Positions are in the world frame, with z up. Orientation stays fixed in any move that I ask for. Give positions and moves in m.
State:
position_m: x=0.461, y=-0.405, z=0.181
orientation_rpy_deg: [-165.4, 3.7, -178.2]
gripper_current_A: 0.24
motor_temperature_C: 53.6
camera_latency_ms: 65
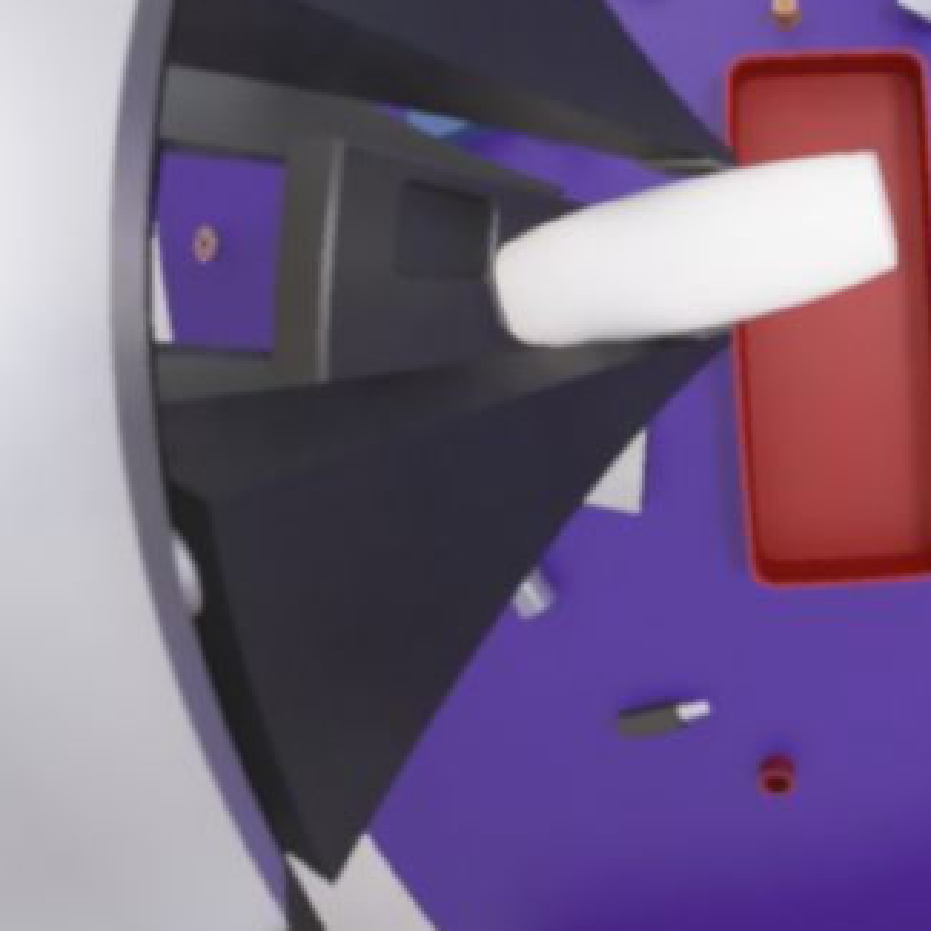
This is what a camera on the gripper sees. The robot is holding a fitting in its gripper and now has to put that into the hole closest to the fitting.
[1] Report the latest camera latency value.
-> 65 ms
